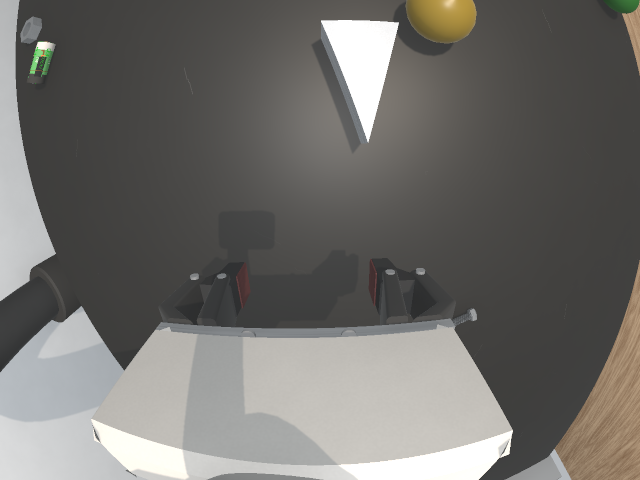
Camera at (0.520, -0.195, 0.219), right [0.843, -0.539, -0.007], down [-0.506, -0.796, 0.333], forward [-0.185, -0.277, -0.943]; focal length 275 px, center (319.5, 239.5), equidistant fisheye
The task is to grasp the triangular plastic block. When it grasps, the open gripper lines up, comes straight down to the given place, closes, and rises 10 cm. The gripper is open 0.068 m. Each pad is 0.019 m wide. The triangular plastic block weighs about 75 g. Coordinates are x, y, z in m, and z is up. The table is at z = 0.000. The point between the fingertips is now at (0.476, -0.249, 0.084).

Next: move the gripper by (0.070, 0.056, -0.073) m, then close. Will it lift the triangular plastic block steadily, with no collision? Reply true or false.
true

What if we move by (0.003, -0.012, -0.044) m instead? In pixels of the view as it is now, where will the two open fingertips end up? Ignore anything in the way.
(276, 260) and (370, 257)

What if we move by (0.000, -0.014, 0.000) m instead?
(262, 295) and (380, 292)

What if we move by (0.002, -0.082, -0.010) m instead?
(326, 356) and (419, 349)

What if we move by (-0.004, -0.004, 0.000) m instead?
(248, 286) and (366, 283)
